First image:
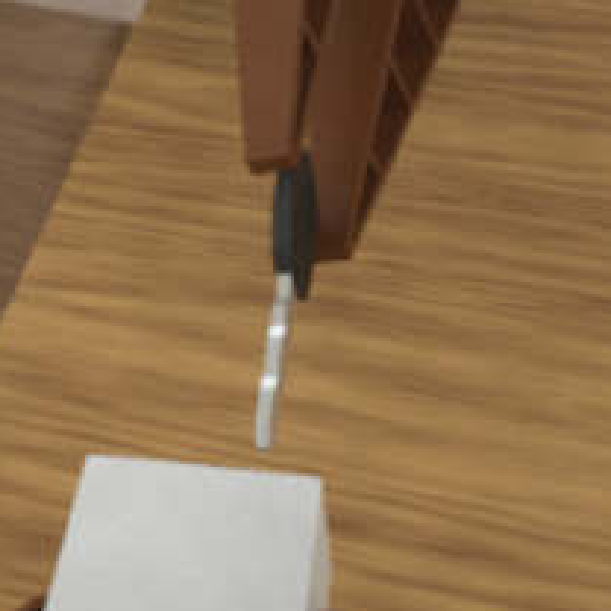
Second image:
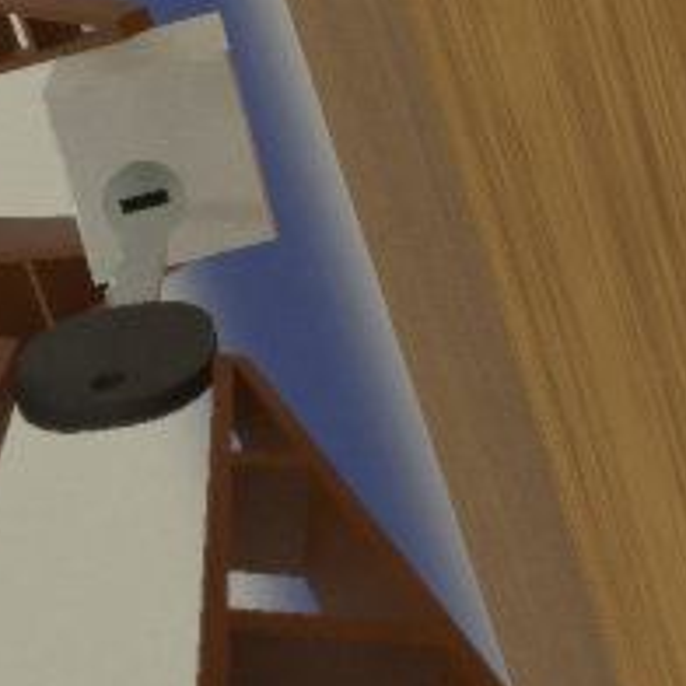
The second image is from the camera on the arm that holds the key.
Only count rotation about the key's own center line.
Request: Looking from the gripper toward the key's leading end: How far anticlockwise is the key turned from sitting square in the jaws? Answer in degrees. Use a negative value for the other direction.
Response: 13
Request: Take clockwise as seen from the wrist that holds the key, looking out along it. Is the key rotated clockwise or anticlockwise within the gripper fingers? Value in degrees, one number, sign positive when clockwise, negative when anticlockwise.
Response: -13
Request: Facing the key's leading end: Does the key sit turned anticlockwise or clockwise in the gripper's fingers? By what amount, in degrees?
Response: 13 deg clockwise
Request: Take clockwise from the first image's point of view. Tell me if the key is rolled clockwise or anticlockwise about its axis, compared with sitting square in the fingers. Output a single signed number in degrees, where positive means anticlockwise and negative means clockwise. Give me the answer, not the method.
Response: -13
